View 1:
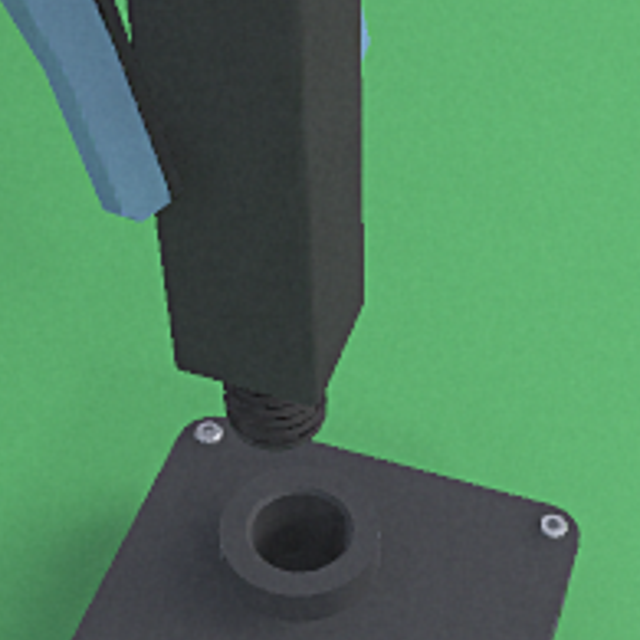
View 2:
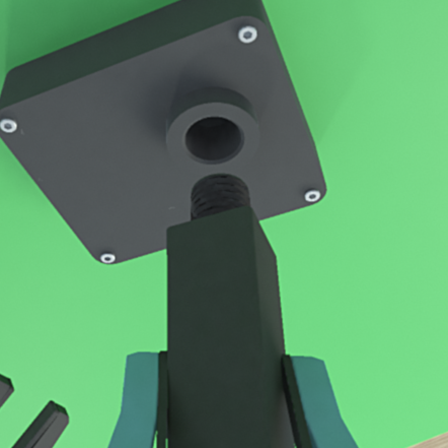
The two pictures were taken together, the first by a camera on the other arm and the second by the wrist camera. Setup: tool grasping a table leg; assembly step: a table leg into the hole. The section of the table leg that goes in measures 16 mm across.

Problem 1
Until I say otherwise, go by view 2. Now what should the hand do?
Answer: Swing the table leg's tail end 2° right, pivoting on its leading end. Shift the table leg 4 mm to the far side. Then slide it straight in.
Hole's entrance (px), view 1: x=299, y=529
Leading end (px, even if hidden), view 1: x=276, y=413
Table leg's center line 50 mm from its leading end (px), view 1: x=257, y=141
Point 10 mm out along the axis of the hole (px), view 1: x=297, y=492
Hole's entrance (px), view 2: x=213, y=140
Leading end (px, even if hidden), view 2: x=219, y=192
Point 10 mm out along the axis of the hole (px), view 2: x=215, y=162
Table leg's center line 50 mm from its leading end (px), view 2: x=228, y=360
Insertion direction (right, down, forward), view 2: [-0.01, -0.68, 0.74]
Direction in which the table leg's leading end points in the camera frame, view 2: [0.02, -0.70, 0.71]
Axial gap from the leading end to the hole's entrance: 26 mm
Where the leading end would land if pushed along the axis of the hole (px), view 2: x=213, y=131
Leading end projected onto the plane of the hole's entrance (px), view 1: x=284, y=518
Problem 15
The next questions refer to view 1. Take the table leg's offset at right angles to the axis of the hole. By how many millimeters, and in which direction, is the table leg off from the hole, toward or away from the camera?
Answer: 3 mm away from the camera
